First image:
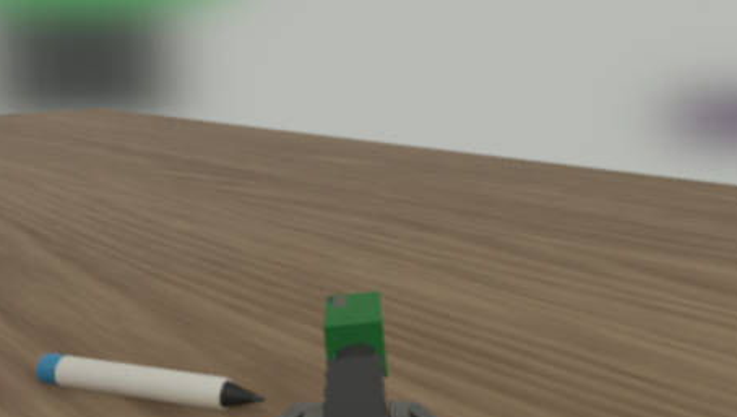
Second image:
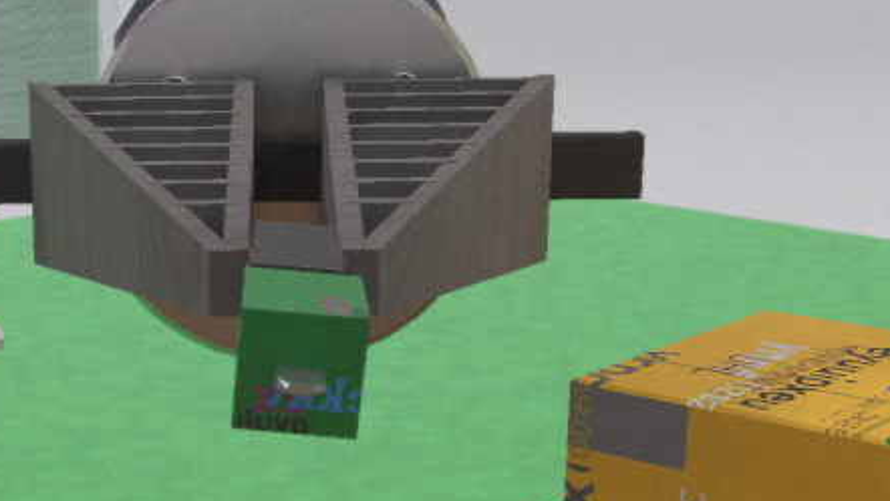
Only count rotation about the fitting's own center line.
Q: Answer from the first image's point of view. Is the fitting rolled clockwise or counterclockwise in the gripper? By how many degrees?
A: Counterclockwise, 5.4°
